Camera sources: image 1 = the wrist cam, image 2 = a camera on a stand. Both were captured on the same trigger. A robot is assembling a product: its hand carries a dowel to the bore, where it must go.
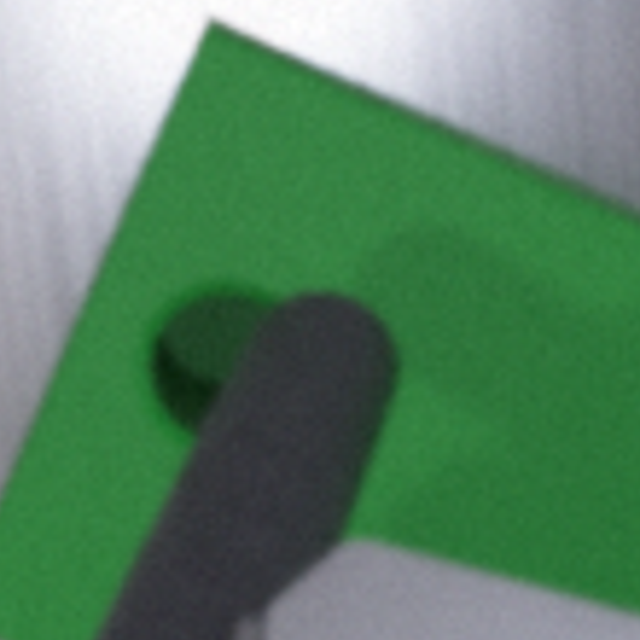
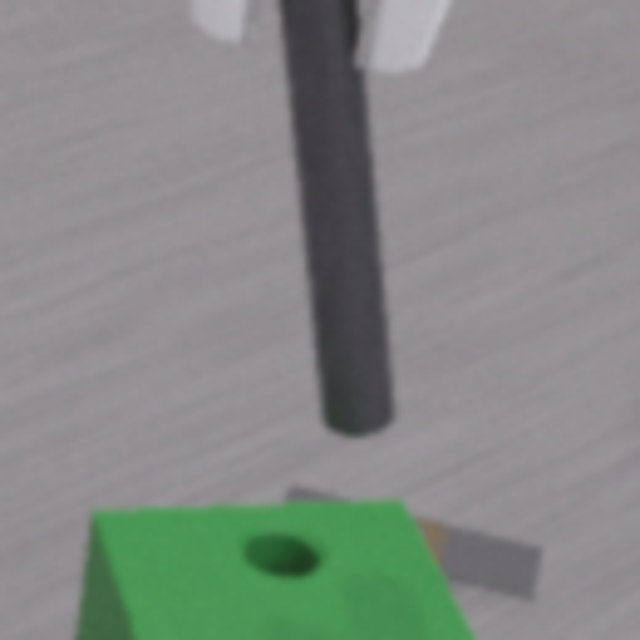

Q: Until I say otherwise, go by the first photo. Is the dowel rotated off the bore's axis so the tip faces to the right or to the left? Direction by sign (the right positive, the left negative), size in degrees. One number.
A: 9
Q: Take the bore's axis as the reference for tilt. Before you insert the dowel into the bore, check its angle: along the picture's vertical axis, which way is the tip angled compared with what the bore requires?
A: Up
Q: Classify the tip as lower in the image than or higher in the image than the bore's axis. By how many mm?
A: 4.2 mm higher
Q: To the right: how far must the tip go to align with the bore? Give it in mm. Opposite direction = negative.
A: -7.3
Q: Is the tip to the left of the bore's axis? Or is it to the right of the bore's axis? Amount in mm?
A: 7.3 mm right
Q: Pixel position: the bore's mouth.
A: (224, 370)
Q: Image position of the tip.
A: (322, 364)
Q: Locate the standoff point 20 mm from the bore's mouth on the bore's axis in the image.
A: (224, 406)
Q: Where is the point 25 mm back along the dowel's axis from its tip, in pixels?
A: (274, 477)
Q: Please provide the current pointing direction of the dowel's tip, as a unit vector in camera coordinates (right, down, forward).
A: [0.14, -0.43, 0.89]
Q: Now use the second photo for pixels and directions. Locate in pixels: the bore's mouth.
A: (282, 549)
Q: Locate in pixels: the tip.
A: (359, 419)
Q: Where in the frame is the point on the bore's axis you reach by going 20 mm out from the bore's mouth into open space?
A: (300, 444)
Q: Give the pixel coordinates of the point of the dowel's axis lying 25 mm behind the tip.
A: (345, 277)
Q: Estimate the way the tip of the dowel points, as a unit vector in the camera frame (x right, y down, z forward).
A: [0.12, 0.91, 0.40]
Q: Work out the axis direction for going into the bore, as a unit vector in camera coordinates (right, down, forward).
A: [-0.11, 0.90, 0.42]
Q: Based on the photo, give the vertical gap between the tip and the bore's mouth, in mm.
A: 27.7
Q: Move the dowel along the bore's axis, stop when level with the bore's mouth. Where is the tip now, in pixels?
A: (332, 567)
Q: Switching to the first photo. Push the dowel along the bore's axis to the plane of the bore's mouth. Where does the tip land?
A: (313, 318)
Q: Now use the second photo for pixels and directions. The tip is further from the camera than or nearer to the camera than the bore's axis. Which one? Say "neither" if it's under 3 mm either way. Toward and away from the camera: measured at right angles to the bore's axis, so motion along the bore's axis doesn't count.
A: neither
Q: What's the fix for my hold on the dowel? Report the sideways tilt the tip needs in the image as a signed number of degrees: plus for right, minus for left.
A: -13°
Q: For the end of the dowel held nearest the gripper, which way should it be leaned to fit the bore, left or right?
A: right
